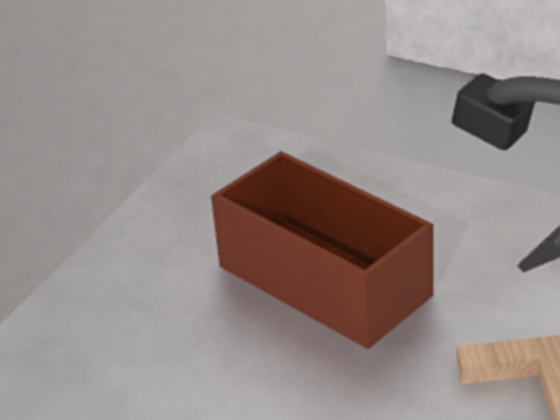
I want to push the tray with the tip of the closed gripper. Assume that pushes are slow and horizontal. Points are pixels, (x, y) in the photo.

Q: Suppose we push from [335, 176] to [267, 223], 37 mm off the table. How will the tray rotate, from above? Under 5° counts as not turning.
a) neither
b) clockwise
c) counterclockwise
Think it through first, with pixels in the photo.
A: In the photo, it goes mostly left.
The center of mass is at [323, 252]. Projected to the push's height, it's at [322, 237].
The push's line passes above the center of mass.
Pushing left, above the center of mass, turns it counterclockwise.
Answer: c
